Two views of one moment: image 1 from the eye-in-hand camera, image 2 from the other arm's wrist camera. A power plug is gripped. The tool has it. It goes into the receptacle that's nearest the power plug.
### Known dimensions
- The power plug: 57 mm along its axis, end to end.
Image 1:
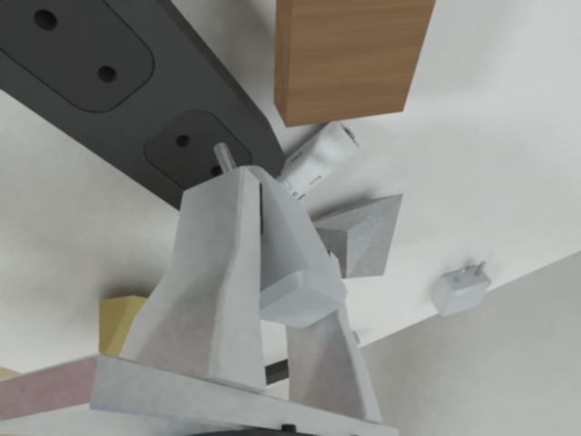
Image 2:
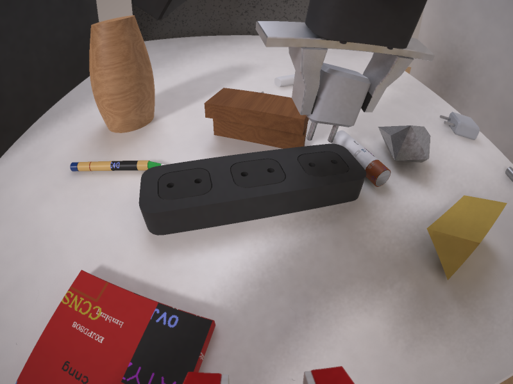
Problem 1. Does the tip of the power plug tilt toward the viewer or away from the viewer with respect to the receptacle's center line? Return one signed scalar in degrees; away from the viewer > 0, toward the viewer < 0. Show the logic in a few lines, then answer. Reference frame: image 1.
If it were straight, the power plug would be seen about 40° from end-on
It's seen about 50° from end-on
Its rear end leans 50 - 40 = 10° away from the viewer, so its tip points toward the viewer
So: -10

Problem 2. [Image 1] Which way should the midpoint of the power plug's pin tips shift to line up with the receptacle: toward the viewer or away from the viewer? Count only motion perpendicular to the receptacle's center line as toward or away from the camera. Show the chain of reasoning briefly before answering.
Image 1: tip at (235, 160), receptacle at (201, 157)
Image 2: tip at (319, 140), receptacle at (323, 163)
Let g be the gap along the axis, d the offset away from image 1's camera, and s the offset to the right in image 1
s ≈ 11.4 mm
In image 1 it looks 3.4 mm out along the axis: 0.62 g + 0.78 d - 0.05 s = 3.4
In image 2 it looks -6.3 mm across the axis (right is positive): 0.99 d - 0.13 s = -6.3
Solving: g = 12.5 mm, d = -4.9 mm
So: away

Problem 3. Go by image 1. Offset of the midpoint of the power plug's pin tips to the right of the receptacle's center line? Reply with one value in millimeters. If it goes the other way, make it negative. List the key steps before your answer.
Tip at (235, 160), receptacle at (201, 157)
Gap along the axis ≈ 12.5 mm
Pushed straight in, it lands at (228, 138)
Its miss has a component of 31.5 px to the right
Scale that way ≈ 2.77 px/mm
Offset = 31.5 / 2.77 = 11.4 mm
So: +11.4

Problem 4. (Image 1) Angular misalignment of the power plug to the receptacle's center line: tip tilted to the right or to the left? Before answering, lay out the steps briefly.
Tip at (235, 160)
50 mm back along its center line: (292, 287)
If it were straight, that would be at (275, 278)
The difference has a component of 15.5 px to the right
At about 3.68 px/mm, that's 15.5 / 3.68 = 4.2 mm
Its rear end leans asin(4.2 / 50) = 5° that way, so its tip points to the left
So: left
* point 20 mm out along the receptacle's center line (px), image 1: (210, 193)
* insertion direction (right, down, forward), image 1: [-0.30, -0.71, 0.64]
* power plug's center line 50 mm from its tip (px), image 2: (341, 79)
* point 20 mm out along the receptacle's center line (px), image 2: (328, 140)
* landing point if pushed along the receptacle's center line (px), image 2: (317, 154)

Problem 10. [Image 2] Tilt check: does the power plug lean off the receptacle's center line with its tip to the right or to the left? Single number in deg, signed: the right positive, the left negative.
-9
